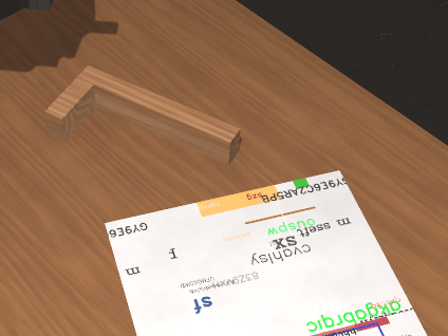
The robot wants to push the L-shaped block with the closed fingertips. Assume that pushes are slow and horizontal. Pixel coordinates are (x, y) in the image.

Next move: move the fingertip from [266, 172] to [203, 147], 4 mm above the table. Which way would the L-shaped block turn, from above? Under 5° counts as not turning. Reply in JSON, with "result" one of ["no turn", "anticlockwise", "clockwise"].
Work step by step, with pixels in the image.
In the image, it goes mostly left.
The center of mass is at [135, 113]. Projected to the push's height, it's at [136, 121].
The push's line passes through the center of mass.
Pushing left, through the center of mass, slides it with almost no turn.
Answer: {"result": "no turn"}
